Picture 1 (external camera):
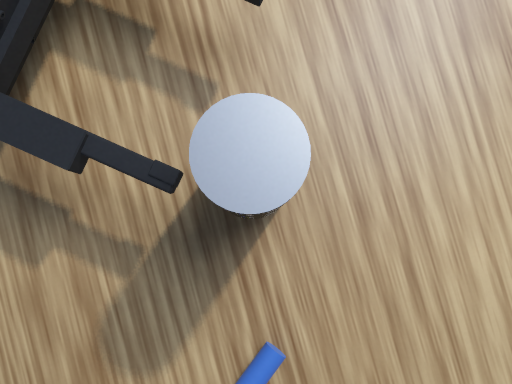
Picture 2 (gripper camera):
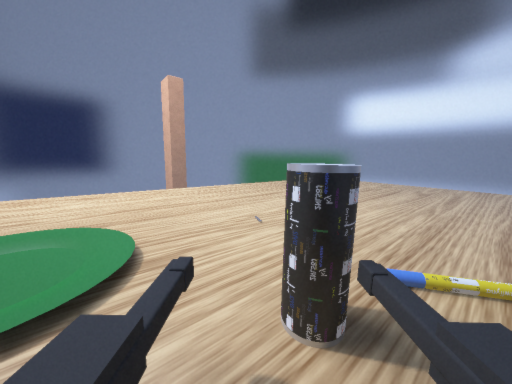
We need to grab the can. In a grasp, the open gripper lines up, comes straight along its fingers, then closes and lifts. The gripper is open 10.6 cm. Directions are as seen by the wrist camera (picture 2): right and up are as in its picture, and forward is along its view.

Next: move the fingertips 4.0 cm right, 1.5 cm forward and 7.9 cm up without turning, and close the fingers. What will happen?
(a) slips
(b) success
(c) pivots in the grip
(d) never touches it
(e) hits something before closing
d

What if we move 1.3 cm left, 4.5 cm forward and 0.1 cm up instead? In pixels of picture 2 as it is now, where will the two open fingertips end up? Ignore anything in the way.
[194, 246] and [316, 248]

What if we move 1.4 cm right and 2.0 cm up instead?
[215, 236] and [378, 239]

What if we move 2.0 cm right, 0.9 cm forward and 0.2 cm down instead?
[226, 265] and [379, 268]

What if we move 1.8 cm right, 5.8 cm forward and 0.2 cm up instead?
[232, 242] and [346, 244]

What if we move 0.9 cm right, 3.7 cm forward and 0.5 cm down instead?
[218, 256] and [346, 258]

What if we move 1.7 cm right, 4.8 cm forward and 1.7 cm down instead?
[229, 266] and [349, 268]

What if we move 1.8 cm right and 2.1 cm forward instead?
[226, 256] and [367, 259]

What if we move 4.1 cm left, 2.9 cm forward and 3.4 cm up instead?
[153, 210] and [287, 212]
